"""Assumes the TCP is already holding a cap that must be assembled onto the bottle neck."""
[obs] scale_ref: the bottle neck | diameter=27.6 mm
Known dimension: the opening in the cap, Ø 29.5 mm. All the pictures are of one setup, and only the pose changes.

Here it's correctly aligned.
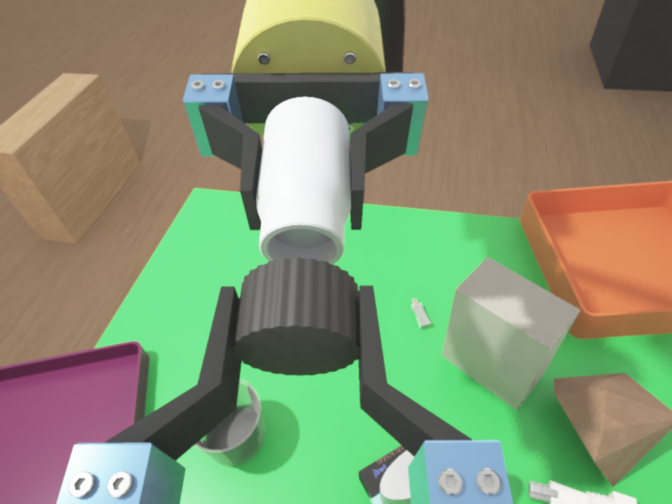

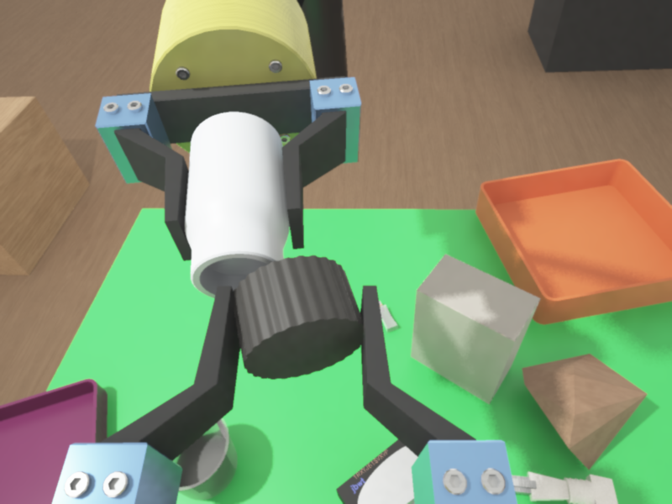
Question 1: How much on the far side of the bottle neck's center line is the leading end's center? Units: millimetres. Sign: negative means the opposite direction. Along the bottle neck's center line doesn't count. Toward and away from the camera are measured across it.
3.0
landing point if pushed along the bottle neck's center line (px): (289, 282)
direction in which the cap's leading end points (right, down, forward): [-0.29, -0.78, 0.55]

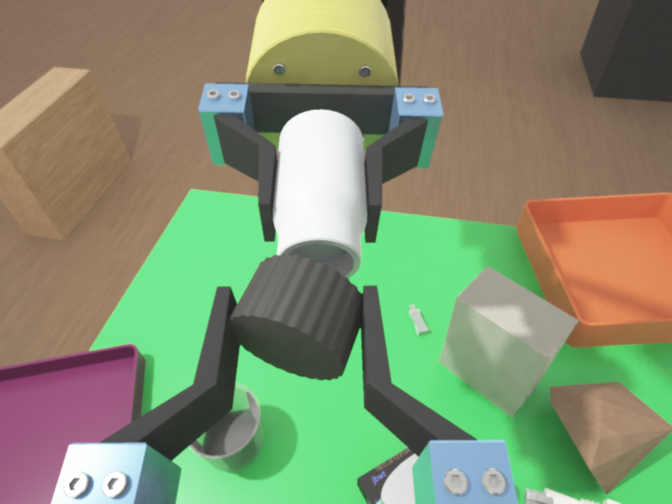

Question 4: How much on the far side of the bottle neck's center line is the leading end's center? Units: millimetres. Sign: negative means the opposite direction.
-2.9
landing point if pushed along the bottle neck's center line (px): (312, 259)
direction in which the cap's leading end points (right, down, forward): [0.34, -0.77, 0.55]

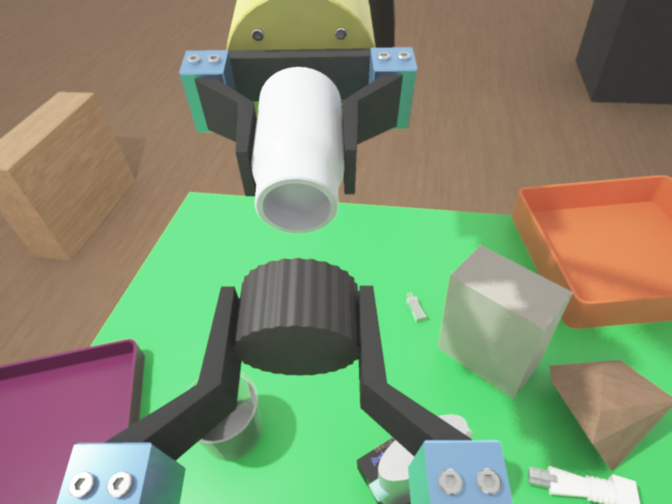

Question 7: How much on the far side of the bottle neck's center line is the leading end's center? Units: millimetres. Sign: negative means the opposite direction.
6.3
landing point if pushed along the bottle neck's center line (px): (302, 221)
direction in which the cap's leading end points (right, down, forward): [-0.01, -0.82, 0.57]

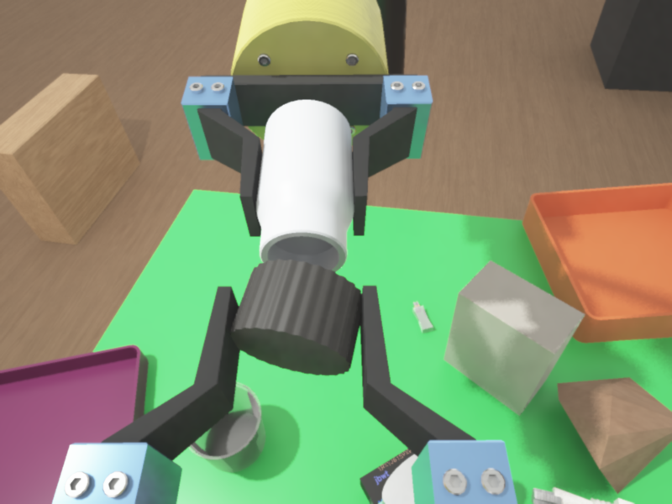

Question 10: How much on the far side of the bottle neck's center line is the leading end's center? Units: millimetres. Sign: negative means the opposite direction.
1.5
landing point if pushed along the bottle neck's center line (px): (308, 260)
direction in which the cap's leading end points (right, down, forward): [0.22, -0.84, 0.49]
